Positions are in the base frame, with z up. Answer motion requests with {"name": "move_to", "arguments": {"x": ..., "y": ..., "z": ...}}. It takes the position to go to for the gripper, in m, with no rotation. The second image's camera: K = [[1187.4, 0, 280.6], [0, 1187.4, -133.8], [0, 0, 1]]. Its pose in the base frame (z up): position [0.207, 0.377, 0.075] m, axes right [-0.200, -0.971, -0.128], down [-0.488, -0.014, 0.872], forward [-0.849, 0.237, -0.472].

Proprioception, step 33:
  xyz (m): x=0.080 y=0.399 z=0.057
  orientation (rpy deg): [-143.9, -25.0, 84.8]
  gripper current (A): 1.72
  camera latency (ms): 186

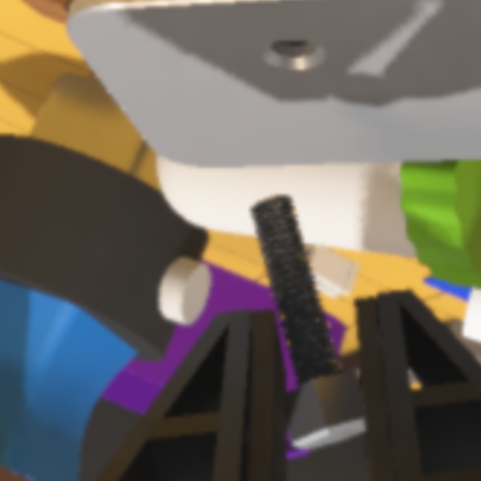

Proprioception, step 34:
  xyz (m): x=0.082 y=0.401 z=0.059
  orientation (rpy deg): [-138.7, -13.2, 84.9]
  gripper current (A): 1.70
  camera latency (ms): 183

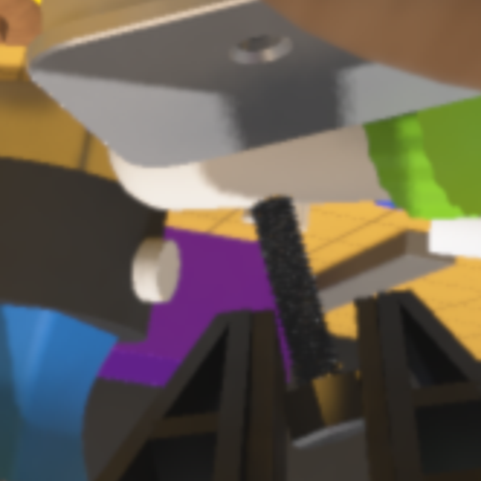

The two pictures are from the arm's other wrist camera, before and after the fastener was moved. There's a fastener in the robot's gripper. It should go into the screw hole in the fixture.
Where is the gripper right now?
x=0.082 y=0.401 z=0.059
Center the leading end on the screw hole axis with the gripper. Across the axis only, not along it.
{"name": "move_to", "arguments": {"x": 0.082, "y": 0.399, "z": 0.058}}
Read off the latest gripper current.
1.70 A
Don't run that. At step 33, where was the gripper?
x=0.080 y=0.399 z=0.057
